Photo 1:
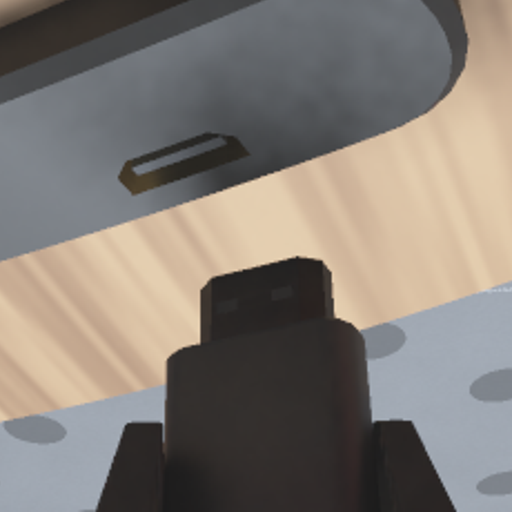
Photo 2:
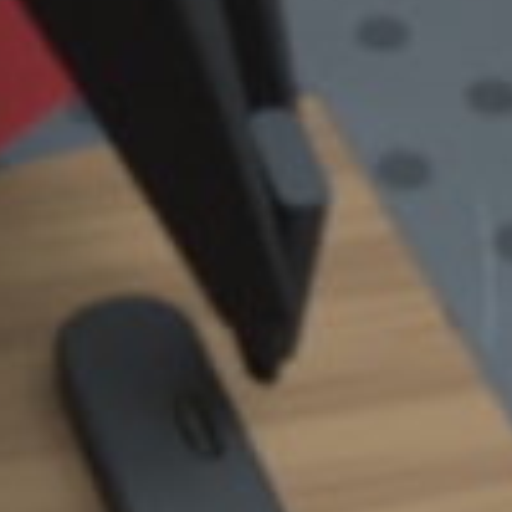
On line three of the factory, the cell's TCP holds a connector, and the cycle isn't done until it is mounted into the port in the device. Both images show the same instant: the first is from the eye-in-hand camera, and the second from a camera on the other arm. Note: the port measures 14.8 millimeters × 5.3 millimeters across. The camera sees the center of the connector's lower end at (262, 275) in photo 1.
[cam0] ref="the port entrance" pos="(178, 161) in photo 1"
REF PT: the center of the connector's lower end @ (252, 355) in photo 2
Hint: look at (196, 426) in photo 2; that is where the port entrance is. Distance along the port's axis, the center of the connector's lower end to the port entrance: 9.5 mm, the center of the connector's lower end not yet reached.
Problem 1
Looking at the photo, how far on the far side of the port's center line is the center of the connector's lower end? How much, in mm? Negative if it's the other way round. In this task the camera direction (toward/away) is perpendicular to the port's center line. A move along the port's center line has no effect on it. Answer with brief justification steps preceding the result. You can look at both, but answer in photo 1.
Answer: Photo 1: leading end at (262, 275), port at (178, 161)
Photo 2: leading end at (252, 355), port at (196, 426)
Let g be the gap along the axis, d the offset away from photo 1's camera, and s the offset to the right in photo 1
s ≈ 9.2 mm
In photo 1 it looks 11.8 mm out along the axis: 0.74 g + 0.67 d - 0.03 s = 11.8
In photo 2 it looks 8.7 mm across the axis (right is positive): 0.99 d + 0.14 s = 8.7
Solving: g = 9.5 mm, d = 7.5 mm
=> 7.5
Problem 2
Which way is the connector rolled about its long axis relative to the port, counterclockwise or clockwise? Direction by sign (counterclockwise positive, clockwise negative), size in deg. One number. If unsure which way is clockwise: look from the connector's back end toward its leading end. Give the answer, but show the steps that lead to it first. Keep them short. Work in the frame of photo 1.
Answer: Across its leading end, its midline runs from (202, 290) to (323, 260)
Matched to the port, that would run from (204, 292) to (321, 258)
So it's rolled about 4° clockwise
=> -4
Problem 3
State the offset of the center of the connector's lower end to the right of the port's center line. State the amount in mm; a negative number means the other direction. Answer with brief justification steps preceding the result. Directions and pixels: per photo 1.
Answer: Leading end at (262, 275), port at (178, 161)
Gap along the axis ≈ 9.5 mm
Pushed straight in, it lands at (261, 208)
Its miss has a component of 83.6 px right
Scale that way ≈ 9.14 px/mm
Offset = 83.6 / 9.14 = 9.1 mm
=> 9.1
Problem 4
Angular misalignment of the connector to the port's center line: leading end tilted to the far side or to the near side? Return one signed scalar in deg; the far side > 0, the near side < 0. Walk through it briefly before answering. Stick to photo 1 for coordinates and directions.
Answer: Leading end at (262, 275)
20 mm back along its center line: (267, 445)
If it were straight, that would be at (264, 439)
The difference has a component of 6.5 px to the far side
At about 4.7 px/mm, that's 6.5 / 4.7 = 1.4 mm
Its back end leans asin(1.4 / 20) = 4° that way, so its leading end points to the near side
=> -4
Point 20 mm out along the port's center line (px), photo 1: (169, 314)
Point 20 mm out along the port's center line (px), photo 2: (199, 349)
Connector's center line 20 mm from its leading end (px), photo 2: (267, 272)
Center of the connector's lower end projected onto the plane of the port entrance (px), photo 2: (249, 391)
